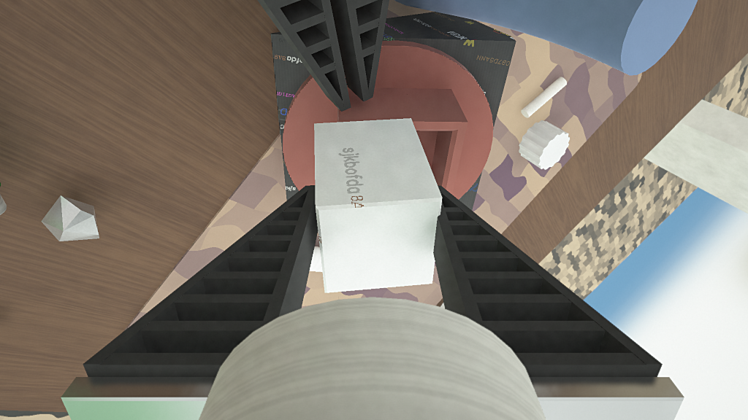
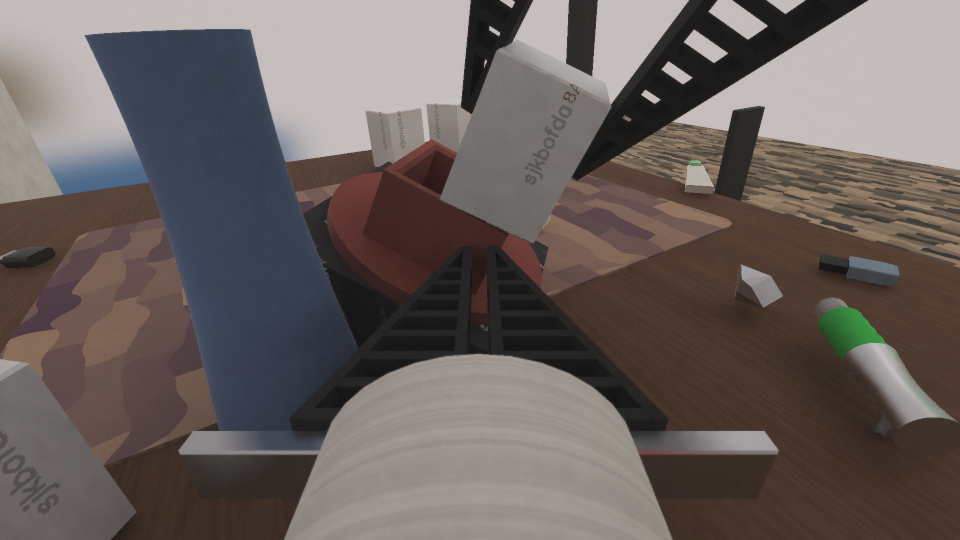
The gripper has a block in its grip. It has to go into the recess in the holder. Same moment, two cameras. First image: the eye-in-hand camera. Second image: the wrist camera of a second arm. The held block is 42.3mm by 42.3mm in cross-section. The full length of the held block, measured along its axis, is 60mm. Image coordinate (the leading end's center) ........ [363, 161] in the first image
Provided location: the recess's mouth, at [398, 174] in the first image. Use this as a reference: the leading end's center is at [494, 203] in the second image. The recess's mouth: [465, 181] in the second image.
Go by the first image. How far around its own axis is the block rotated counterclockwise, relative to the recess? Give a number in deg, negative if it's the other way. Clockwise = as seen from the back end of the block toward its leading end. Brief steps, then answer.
Across its leading end, its midline runs from [320, 163] to [406, 158]
Matched to the recess, that would run from [320, 161] to [406, 160]
So it's rolled about 3° counterclockwise
Answer: 3
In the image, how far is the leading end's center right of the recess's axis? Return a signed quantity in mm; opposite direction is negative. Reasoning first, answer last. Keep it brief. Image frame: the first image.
Leading end at [363, 161], recess at [398, 174]
Gap along the axis ≈ 1.4 mm
Pushed straight in, it lands at [363, 159]
Its miss has a component of 31.8 px left
Scale that way ≈ 2.1 px/mm
Offset = 31.8 / 2.1 = 15.1 mm
Answer: -15.1
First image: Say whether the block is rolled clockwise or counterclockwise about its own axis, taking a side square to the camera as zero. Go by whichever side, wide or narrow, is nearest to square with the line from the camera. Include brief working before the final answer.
Across its leading end, its midline runs from [320, 163] to [406, 158]
Square to the camera, that would run from [321, 168] to [406, 153]
So it's rolled about 8° clockwise
Answer: Clockwise
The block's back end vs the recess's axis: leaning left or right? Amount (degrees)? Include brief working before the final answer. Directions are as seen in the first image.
Leading end at [363, 161]
50 mm back along its center line: [376, 231]
If it were straight, that would be at [372, 234]
The difference has a component of 4.6 px right
At about 2.64 px/mm, that's 4.6 / 2.64 = 1.7 mm
Its back end leans asin(1.7 / 50) = 2° that way, so its leading end points left
Answer: 2 degrees right
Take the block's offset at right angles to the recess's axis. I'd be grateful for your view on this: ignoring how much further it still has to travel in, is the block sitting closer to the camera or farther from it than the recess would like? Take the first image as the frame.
closer
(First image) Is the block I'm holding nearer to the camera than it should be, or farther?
It's nearer than it should be.
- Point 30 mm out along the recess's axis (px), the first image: [407, 214]
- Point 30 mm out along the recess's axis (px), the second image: [492, 122]
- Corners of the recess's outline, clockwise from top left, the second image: [401, 172], [437, 146], [516, 189], [498, 224]
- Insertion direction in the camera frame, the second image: [-0.41, 0.74, 0.53]
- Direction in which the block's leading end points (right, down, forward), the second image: [-0.37, 0.74, 0.56]
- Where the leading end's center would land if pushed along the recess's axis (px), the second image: [493, 205]
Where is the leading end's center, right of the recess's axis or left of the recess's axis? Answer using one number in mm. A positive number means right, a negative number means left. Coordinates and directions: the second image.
16.5
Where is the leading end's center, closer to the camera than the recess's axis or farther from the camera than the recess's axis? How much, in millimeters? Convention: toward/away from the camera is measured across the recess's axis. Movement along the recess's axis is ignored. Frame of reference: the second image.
10.1 mm closer
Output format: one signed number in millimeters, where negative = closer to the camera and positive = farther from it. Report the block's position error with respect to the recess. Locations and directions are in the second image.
-10.1
